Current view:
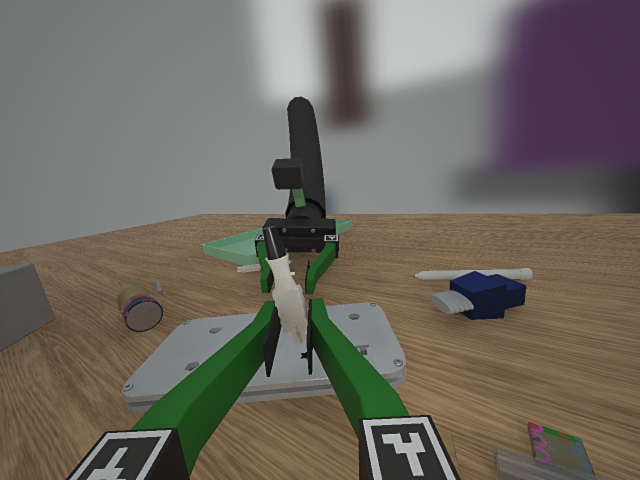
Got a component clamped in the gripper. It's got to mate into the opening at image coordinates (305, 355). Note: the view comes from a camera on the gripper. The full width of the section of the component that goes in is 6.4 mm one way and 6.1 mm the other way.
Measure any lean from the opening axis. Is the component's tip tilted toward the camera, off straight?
Yes.
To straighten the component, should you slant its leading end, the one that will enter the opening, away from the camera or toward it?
away
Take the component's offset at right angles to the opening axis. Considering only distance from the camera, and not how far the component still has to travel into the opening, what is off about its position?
It is too close to the camera
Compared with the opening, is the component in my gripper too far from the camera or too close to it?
It's too close to the camera.
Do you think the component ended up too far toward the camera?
Yes
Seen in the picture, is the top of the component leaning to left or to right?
left
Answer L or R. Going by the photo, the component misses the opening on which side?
L
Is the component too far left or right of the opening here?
left
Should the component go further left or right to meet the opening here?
right
